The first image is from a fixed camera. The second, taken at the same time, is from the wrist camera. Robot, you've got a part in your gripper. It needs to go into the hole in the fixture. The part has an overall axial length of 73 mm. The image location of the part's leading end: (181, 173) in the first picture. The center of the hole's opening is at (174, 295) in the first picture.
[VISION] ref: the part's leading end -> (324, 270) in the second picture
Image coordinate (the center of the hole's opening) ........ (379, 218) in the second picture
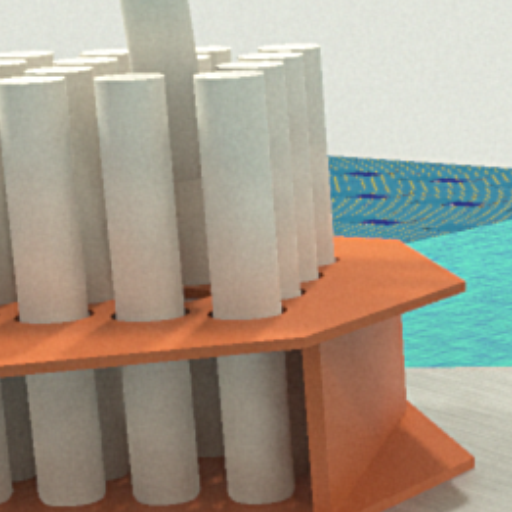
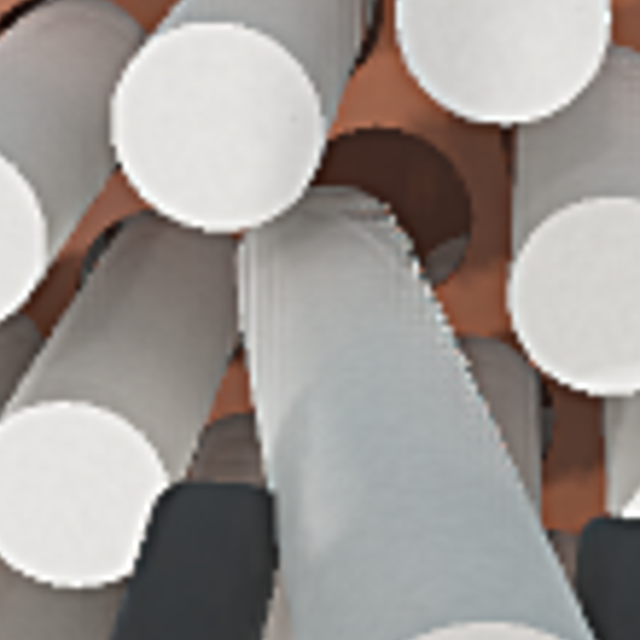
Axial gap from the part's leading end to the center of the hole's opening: 21.4 mm
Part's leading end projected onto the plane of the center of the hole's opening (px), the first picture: (191, 294)
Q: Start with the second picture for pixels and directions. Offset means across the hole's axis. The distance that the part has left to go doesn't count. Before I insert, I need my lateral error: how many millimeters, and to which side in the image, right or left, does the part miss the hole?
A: 2.8 mm, left
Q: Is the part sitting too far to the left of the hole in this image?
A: Yes
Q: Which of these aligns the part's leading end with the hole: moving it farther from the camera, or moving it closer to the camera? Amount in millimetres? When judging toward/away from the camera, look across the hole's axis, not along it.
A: 1.6 mm farther
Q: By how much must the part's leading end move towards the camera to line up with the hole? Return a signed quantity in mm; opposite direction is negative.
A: -1.6
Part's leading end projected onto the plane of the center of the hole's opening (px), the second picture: (348, 188)
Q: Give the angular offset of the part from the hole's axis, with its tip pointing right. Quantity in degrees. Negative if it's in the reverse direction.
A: -8
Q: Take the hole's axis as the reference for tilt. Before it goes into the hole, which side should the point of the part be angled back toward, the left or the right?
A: It should be angled back toward the right.
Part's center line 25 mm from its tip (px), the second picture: (359, 383)
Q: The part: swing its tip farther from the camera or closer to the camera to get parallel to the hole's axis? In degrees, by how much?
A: 4° closer
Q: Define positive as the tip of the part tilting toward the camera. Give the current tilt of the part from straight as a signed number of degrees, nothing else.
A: -4
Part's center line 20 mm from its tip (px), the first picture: (163, 61)
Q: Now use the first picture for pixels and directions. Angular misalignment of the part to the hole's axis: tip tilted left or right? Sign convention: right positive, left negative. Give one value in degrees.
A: 4
